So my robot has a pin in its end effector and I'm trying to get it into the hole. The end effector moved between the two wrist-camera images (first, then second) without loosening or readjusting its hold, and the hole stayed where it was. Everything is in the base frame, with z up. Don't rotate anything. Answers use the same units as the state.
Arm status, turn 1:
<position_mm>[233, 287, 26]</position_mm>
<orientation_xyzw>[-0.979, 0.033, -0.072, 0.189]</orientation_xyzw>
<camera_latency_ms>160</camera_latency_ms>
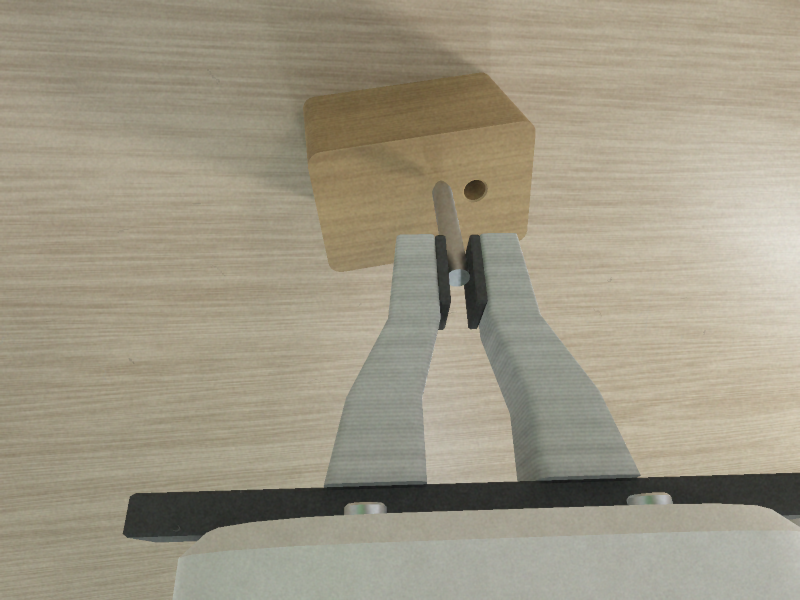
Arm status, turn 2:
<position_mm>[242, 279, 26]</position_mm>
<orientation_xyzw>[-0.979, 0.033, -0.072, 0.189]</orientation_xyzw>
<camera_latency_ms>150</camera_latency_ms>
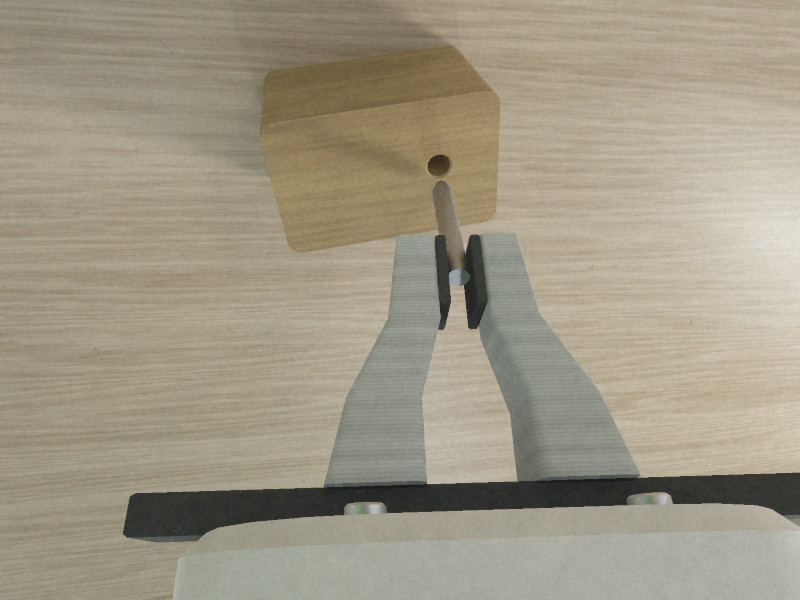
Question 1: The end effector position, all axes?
[242, 279, 26]

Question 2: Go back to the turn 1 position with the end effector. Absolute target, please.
[233, 287, 26]

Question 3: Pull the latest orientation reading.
[-0.979, 0.033, -0.072, 0.189]

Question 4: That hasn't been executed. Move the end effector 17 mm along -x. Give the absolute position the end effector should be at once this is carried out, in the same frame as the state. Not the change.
[225, 279, 26]
